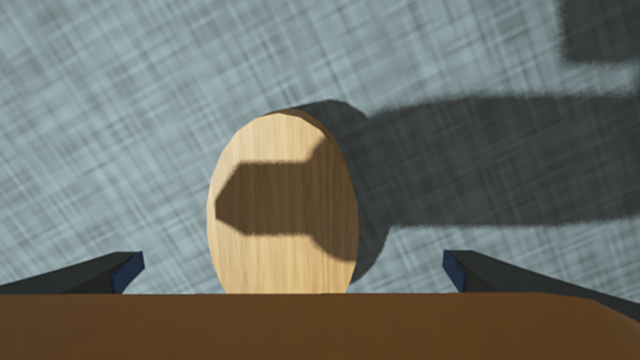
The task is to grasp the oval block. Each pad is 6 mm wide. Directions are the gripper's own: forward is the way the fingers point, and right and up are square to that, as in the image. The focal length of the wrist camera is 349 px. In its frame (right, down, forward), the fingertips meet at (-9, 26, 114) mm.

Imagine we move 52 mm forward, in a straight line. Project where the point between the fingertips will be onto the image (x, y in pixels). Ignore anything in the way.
(301, 205)

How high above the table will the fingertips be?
18 mm

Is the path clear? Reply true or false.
true

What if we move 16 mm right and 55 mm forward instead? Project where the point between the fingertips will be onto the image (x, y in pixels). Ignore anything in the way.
(335, 203)

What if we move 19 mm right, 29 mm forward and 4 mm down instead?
(345, 232)
